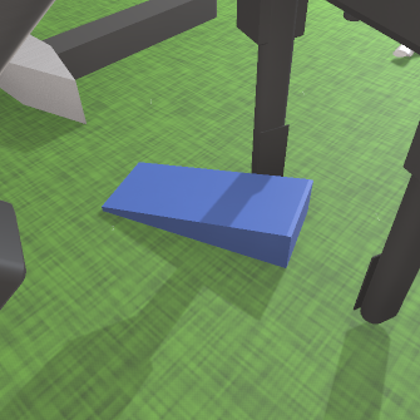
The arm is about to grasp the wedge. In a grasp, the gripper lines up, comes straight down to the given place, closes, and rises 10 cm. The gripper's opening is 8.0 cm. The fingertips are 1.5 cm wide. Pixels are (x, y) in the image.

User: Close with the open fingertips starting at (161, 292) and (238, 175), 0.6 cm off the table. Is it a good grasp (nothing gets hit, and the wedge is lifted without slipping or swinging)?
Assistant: Yes.
